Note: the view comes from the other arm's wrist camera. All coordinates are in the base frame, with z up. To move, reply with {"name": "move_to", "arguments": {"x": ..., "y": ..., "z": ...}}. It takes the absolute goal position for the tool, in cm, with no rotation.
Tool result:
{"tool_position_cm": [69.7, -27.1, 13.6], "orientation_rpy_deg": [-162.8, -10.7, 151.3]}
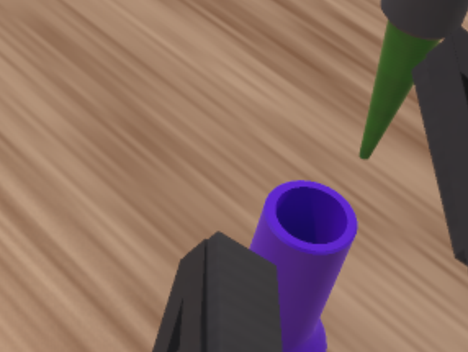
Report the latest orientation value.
[-162.8, -10.7, 151.3]

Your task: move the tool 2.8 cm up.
{"name": "move_to", "arguments": {"x": 69.7, "y": -27.1, "z": 16.4}}
